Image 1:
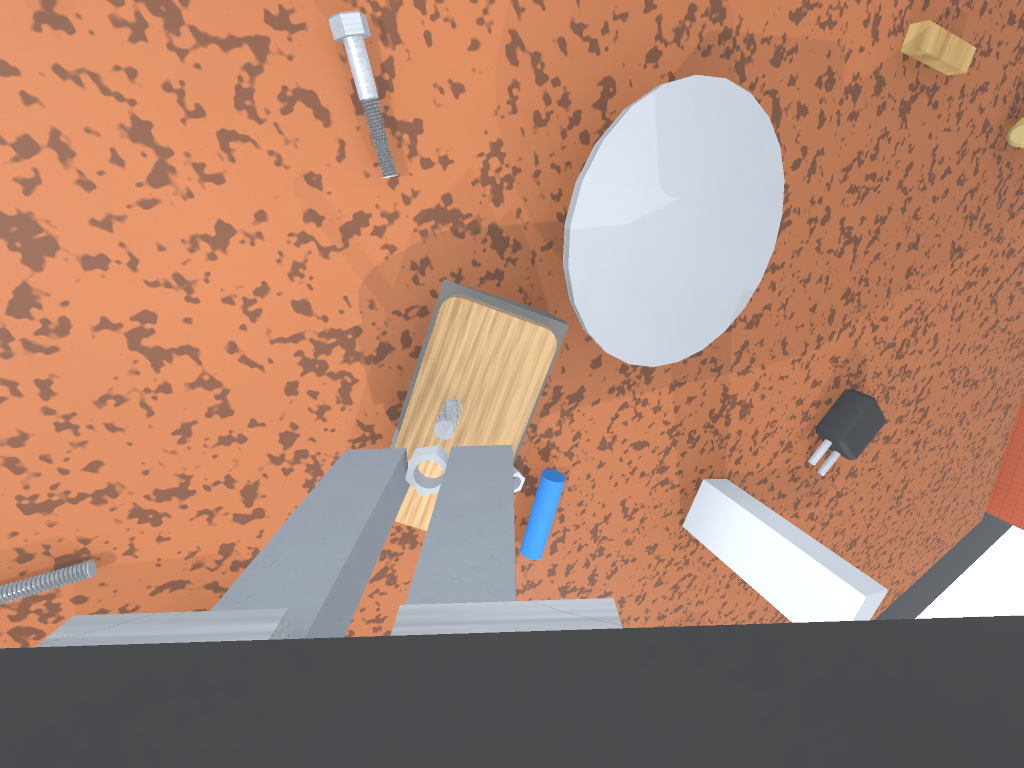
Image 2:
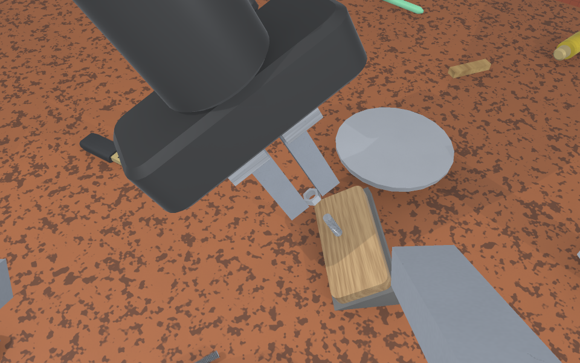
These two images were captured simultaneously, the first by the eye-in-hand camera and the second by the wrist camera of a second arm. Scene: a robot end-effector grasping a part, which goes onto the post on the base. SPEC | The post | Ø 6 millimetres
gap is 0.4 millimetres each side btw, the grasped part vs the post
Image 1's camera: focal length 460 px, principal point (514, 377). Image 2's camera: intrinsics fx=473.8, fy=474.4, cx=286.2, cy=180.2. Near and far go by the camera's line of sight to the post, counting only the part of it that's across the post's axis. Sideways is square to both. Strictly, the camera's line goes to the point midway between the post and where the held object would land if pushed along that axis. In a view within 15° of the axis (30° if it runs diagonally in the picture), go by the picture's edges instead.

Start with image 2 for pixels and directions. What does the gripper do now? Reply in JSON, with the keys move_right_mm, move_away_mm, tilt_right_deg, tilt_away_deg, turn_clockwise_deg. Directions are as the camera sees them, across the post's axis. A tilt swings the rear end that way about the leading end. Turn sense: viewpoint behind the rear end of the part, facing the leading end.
{"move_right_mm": -0.2, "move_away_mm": 0.0, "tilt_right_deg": 0, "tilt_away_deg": 0, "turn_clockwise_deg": 0}

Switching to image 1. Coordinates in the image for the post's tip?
(444, 430)

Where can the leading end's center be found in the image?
(432, 464)

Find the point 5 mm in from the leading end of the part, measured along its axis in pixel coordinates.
(428, 474)

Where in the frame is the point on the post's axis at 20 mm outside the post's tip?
(432, 461)

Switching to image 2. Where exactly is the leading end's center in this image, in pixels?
(313, 199)

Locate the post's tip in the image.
(326, 217)

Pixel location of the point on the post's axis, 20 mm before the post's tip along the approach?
(314, 200)

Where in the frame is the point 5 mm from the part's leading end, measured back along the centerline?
(310, 194)

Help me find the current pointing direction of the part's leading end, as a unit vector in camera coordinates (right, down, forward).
[0.44, 0.57, 0.69]

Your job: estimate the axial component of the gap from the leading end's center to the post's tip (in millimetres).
21.8 mm

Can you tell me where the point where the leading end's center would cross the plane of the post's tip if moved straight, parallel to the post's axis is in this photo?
(326, 216)

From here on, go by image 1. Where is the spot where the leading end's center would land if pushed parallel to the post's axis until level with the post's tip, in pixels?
(444, 430)
